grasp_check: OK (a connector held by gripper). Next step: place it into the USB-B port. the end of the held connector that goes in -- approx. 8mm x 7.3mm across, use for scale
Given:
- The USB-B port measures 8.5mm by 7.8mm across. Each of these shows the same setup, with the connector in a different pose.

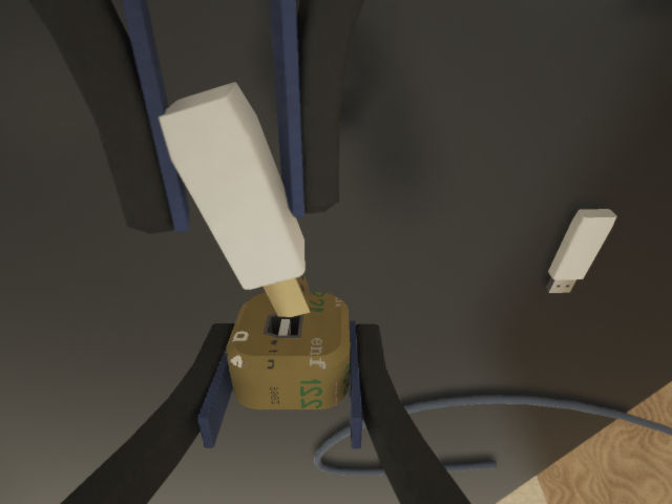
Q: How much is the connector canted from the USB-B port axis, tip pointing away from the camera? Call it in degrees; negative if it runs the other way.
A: 5
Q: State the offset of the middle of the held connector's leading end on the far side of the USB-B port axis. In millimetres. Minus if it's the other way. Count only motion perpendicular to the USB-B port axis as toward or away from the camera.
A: -8.1

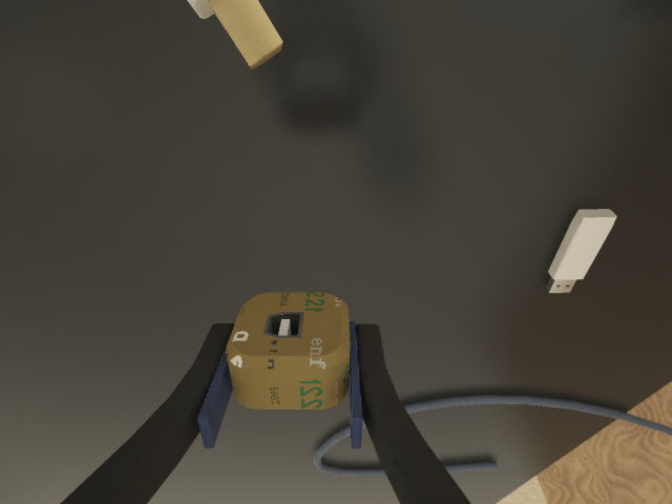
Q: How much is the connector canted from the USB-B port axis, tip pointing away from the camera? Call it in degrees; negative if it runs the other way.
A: -8
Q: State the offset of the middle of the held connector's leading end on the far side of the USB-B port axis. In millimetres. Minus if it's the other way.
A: 4.6
